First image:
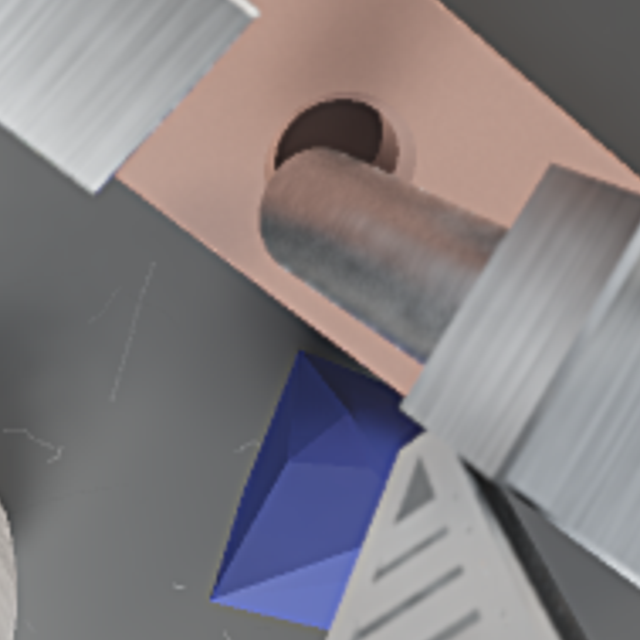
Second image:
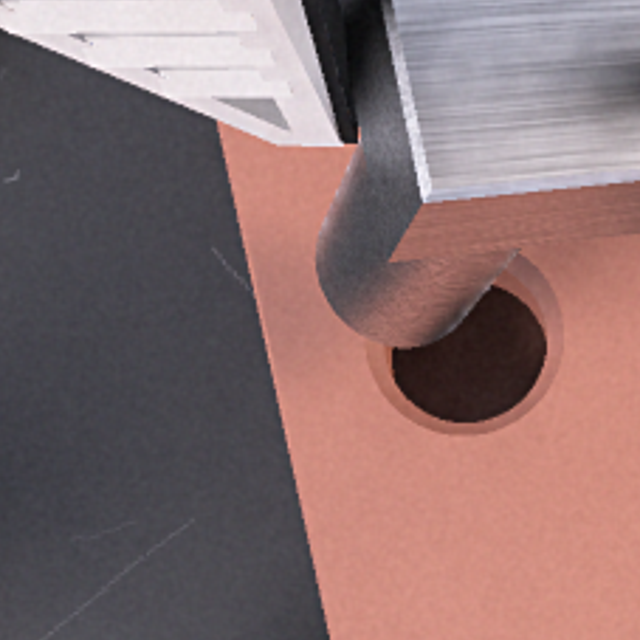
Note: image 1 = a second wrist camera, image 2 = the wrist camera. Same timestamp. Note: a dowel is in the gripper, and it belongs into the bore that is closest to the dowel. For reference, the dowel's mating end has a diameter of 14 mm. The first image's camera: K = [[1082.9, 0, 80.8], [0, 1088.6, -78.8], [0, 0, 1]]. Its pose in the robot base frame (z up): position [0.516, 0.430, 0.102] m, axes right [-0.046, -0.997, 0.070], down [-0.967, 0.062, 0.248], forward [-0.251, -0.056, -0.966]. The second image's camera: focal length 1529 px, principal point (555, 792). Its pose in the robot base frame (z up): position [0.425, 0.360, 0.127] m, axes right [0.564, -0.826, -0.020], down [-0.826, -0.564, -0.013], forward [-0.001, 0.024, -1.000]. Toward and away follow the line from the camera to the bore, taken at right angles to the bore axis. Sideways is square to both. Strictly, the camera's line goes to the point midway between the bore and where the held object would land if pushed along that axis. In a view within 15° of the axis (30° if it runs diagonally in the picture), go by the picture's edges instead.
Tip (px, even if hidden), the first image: (306, 206)
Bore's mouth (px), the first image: (340, 164)
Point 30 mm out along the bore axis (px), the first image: (440, 317)
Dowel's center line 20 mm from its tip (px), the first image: (418, 270)
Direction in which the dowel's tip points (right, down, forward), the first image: [-0.33, -0.05, 0.94]
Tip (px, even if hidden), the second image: (392, 273)
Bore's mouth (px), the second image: (464, 336)
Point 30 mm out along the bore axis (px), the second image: (430, 205)
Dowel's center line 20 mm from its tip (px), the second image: (447, 183)
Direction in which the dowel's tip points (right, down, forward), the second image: [-0.30, 0.00, 0.95]
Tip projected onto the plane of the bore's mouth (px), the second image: (403, 303)
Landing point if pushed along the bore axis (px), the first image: (288, 172)
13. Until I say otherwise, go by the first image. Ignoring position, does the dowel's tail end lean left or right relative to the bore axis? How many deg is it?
18.8° right
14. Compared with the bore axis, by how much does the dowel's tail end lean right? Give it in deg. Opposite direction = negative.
18.8
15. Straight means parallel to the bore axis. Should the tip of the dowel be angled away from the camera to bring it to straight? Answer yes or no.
no
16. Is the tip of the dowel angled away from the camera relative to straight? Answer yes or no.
yes
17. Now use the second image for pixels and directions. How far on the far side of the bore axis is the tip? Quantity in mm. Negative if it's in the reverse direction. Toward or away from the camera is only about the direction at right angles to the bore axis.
5
